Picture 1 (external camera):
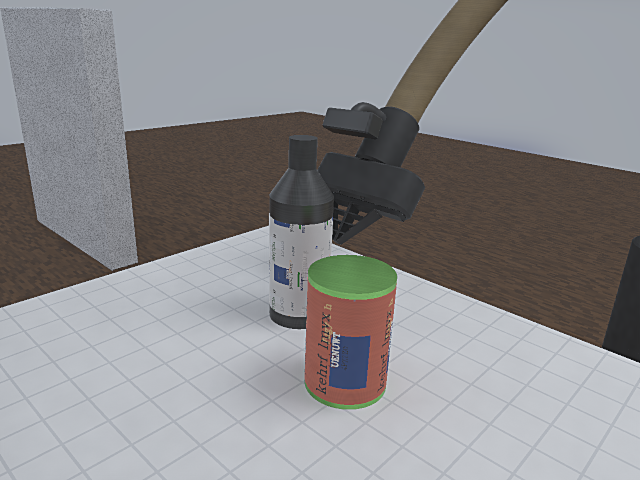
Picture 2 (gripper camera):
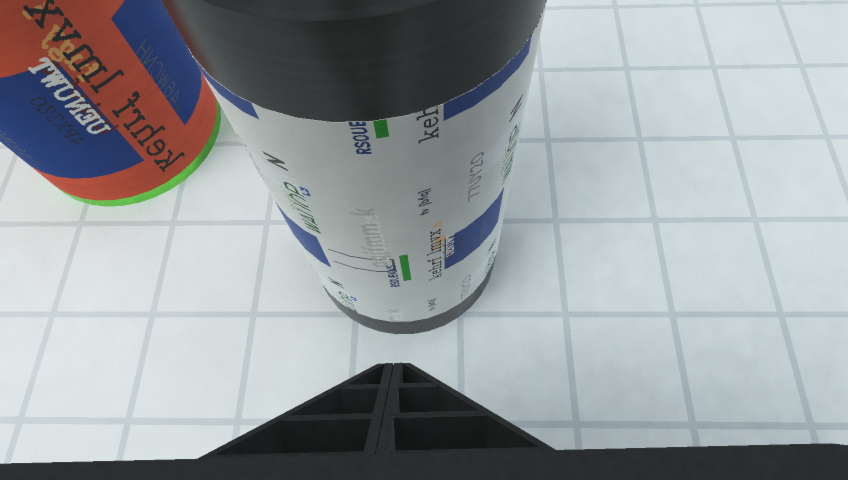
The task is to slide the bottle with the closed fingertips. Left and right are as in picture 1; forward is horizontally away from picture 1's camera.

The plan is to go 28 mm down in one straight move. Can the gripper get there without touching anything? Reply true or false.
true
